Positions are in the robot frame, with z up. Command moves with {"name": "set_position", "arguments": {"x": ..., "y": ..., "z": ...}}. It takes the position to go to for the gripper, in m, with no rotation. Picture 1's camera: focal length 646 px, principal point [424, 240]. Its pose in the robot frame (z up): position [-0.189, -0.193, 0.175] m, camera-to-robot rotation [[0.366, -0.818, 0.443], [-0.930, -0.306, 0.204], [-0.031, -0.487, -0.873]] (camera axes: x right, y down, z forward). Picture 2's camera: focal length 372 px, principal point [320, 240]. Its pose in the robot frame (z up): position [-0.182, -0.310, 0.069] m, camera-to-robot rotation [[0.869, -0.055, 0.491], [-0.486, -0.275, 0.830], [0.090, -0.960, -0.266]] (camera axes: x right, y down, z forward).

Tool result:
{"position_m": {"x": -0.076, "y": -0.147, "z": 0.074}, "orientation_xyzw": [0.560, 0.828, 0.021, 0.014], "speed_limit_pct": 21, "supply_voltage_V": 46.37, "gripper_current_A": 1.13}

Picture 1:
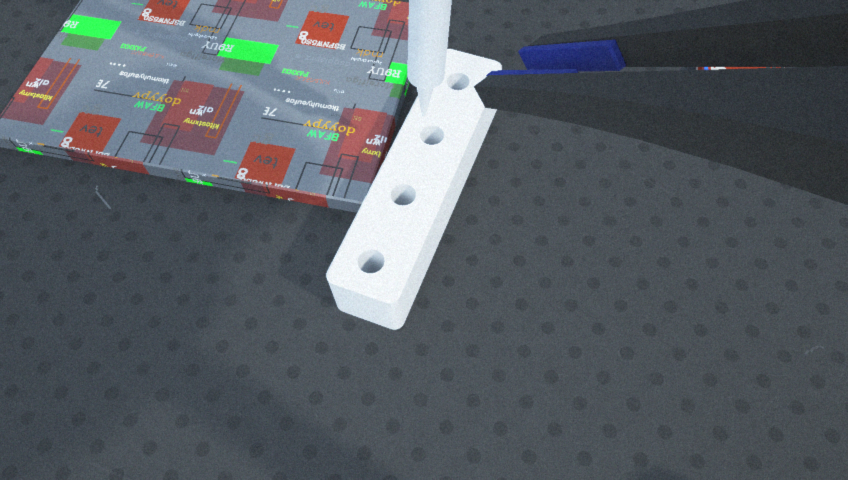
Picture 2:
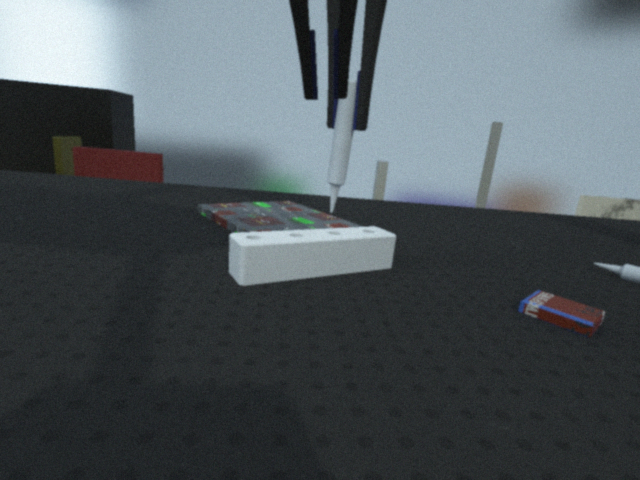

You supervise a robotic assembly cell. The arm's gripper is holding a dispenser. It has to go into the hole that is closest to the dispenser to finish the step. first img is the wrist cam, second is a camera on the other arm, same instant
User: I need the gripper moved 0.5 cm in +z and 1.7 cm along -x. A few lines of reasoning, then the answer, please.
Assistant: Now at {"x": -0.076, "y": -0.147, "z": 0.074}
Move by {"x": -0.017, "y": 0.000, "z": 0.005}
x: -0.076 - 0.017 = -0.093
y: -0.147 + 0.000 = -0.147
z: 0.074 + 0.005 = 0.079
Answer: {"name": "set_position", "arguments": {"x": -0.093, "y": -0.147, "z": 0.079}}
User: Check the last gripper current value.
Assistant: 1.13 A
